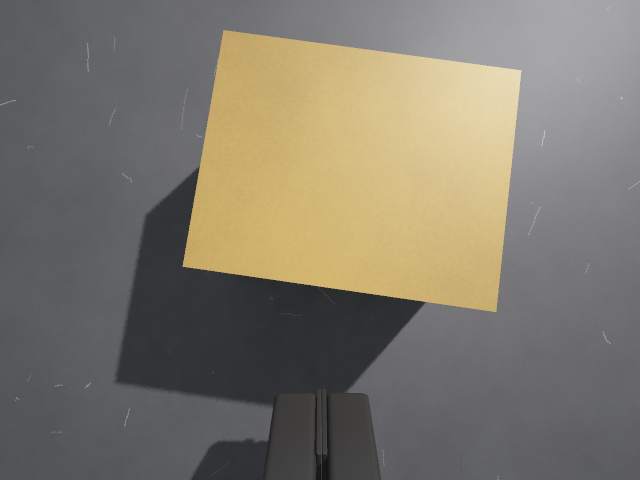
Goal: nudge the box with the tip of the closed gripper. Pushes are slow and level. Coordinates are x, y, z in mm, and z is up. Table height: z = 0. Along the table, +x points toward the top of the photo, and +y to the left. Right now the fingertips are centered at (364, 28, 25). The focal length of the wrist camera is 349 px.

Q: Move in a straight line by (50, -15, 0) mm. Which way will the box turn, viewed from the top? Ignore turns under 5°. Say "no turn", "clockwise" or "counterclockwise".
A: counterclockwise

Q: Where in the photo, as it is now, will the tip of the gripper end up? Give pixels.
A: (369, 247)

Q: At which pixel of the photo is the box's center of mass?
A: (347, 188)

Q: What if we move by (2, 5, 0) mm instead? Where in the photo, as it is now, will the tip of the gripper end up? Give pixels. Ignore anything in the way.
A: (303, 410)

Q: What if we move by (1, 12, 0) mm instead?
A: (281, 414)

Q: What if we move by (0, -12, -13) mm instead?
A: (357, 400)

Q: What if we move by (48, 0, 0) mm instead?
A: (321, 255)

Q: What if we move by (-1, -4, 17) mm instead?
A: (338, 451)
